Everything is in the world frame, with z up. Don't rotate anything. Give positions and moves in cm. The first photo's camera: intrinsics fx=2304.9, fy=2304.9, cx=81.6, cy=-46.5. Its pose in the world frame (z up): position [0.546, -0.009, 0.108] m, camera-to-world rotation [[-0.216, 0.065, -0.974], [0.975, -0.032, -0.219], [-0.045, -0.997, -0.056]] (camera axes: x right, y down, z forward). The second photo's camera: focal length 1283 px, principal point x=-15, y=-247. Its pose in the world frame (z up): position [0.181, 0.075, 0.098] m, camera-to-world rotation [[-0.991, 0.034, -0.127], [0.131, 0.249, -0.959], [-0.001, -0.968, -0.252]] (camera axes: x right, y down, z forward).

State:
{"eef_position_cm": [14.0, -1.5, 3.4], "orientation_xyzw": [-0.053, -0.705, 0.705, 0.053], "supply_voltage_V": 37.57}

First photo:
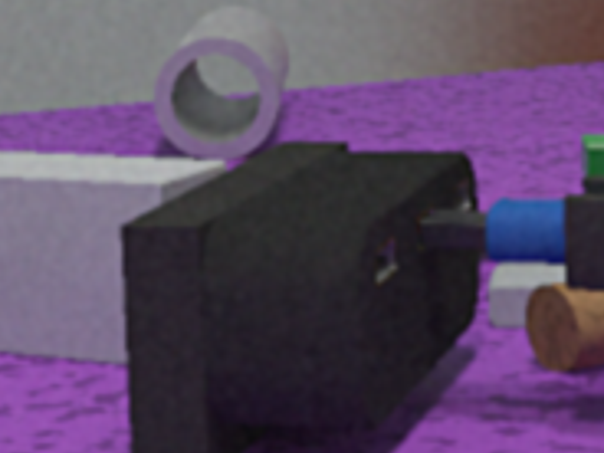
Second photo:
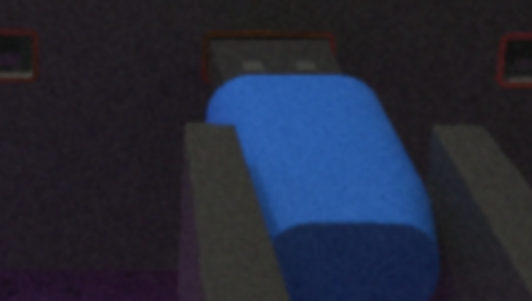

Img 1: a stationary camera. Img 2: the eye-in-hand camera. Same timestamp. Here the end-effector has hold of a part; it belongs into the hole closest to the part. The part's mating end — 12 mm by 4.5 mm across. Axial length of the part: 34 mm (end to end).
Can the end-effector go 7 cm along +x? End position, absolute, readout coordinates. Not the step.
[21.0, -1.5, 3.4]
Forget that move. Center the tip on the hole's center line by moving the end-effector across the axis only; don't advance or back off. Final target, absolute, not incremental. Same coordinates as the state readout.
[14.0, -1.5, 3.4]
